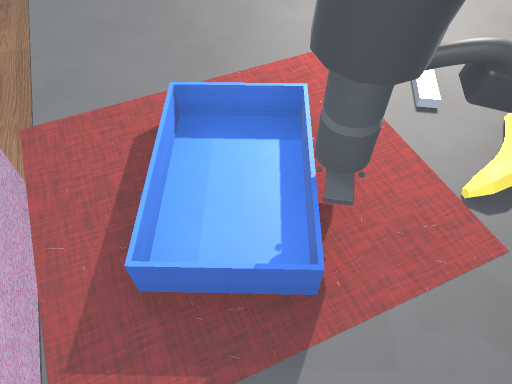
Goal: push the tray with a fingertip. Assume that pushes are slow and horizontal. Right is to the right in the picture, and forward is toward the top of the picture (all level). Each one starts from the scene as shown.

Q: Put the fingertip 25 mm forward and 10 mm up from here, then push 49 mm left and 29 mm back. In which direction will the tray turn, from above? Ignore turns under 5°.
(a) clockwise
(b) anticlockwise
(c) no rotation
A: a

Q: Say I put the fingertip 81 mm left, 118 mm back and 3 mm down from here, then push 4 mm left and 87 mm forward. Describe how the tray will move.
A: It slides along with almost no turn.

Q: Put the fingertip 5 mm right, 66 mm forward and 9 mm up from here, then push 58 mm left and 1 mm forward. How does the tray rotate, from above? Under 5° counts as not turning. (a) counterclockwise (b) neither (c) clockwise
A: a

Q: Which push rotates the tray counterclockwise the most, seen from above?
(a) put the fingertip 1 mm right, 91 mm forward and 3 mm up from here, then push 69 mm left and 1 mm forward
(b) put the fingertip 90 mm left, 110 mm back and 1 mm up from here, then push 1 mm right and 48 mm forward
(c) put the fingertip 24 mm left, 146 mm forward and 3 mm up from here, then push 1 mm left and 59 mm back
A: (a)

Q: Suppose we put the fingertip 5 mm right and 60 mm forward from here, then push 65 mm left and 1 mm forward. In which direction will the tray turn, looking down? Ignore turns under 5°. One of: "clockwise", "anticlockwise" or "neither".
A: anticlockwise

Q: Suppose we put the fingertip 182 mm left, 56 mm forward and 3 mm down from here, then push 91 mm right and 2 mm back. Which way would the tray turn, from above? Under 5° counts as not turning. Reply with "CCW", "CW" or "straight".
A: CW

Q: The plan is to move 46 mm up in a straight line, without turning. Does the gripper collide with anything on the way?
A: No

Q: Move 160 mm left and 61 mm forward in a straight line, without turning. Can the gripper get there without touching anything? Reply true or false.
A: false

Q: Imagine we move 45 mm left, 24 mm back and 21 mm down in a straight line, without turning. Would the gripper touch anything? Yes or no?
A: Yes

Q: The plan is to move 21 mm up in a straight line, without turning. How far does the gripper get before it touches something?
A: All the way
